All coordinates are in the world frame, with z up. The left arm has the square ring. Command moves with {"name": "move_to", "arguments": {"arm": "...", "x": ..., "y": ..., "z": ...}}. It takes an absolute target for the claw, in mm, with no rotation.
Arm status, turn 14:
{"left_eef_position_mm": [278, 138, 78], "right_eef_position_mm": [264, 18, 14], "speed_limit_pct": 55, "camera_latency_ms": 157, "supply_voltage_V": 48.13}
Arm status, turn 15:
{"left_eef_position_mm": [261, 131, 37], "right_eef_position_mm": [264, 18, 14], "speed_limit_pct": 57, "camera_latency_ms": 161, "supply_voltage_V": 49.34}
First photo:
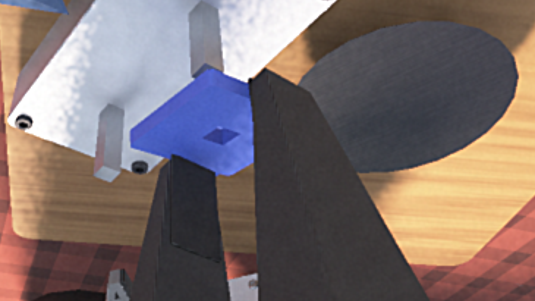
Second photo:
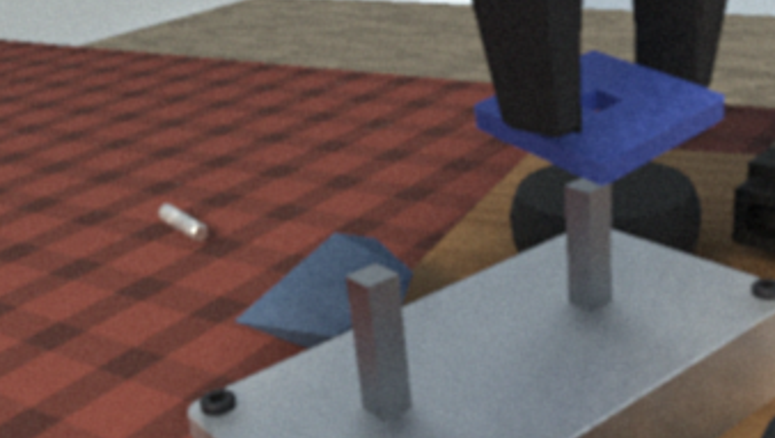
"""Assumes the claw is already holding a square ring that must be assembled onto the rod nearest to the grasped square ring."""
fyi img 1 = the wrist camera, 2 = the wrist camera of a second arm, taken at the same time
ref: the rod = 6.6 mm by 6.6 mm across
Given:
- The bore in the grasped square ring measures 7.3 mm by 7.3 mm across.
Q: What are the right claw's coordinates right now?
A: [264, 18, 14]
